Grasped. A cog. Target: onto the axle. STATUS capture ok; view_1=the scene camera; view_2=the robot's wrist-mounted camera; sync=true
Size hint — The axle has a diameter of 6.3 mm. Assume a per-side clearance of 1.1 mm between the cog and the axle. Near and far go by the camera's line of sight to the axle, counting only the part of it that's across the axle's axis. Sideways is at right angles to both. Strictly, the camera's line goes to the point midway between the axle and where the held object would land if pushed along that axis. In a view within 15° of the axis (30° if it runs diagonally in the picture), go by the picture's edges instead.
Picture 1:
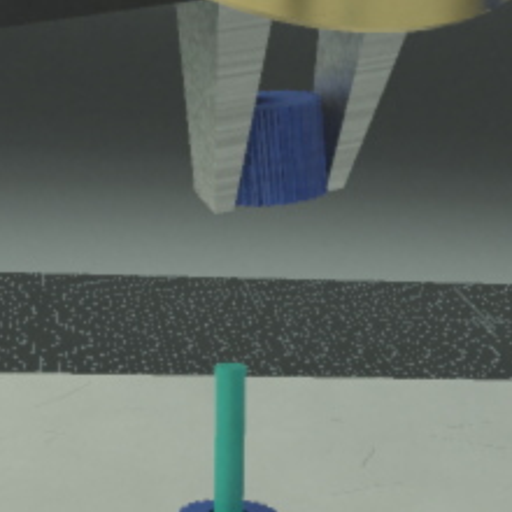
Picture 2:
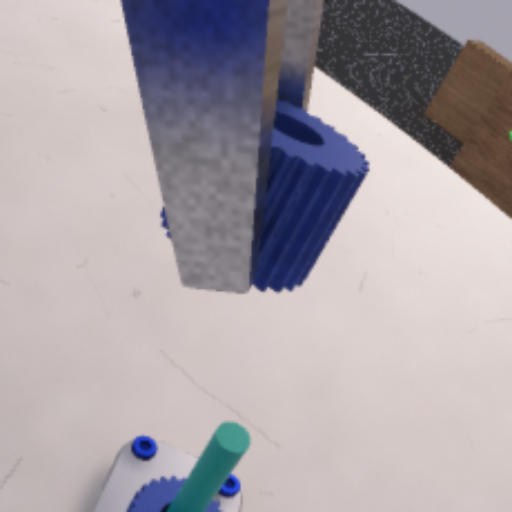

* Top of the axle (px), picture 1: [230, 366]
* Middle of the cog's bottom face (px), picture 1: [273, 194]
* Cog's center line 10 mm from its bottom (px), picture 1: [268, 140]
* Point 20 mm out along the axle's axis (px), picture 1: [232, 267]
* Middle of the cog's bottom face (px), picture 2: [235, 241]
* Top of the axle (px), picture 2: [233, 436]
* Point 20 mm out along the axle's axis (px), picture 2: [280, 363]
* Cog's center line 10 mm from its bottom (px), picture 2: [267, 177]
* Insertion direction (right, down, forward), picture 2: [-0.36, 0.66, 0.66]
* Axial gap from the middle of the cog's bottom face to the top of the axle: 36.2 mm
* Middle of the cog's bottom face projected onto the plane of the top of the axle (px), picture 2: [159, 402]
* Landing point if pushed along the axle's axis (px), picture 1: [268, 380]

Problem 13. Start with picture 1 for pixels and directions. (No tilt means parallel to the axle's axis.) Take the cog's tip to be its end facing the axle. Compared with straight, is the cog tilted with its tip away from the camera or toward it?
It's tilted with its tip away from the camera.

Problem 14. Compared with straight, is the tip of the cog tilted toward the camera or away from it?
The tip is tilted 4° away from the camera.

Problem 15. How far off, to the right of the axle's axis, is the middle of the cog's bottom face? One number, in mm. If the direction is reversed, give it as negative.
7.7

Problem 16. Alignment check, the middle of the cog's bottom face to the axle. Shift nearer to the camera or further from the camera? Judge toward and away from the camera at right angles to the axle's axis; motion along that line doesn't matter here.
Further

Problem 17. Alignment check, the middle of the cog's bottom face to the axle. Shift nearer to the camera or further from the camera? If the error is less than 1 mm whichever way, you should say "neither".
Further

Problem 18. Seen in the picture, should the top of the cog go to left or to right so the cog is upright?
right

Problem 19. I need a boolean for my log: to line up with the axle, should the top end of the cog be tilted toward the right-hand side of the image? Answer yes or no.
yes

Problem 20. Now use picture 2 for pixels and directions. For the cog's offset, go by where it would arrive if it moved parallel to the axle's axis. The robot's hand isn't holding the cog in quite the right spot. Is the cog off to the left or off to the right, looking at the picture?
It's off to the left.
